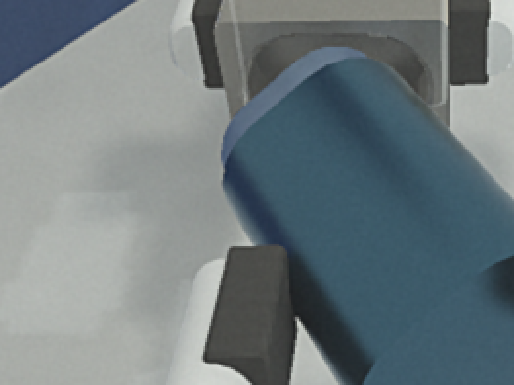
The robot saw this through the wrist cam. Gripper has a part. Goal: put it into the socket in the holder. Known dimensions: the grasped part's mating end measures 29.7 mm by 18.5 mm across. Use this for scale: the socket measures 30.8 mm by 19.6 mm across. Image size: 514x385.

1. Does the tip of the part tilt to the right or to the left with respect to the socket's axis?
left
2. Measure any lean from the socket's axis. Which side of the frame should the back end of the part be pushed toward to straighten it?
Left
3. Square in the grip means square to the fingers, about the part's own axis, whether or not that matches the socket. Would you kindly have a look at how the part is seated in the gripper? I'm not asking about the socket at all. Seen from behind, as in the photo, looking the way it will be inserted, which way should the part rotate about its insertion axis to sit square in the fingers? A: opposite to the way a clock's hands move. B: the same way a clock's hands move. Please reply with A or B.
B
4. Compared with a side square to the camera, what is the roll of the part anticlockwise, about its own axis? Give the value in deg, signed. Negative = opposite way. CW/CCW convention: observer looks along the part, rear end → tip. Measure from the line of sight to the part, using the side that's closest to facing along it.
4
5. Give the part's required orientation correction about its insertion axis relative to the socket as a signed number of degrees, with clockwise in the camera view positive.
29°
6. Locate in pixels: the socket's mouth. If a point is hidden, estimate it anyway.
(336, 91)
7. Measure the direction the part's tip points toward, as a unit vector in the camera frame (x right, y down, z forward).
[-0.47, -0.64, 0.60]
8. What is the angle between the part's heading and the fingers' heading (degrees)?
29°
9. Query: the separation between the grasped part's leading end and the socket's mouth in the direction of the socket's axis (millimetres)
7.9 mm
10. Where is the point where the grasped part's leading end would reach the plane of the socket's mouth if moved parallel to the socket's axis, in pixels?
(302, 90)
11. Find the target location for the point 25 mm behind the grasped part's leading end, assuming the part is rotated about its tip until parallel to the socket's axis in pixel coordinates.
(283, 220)
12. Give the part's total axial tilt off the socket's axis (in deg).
28°
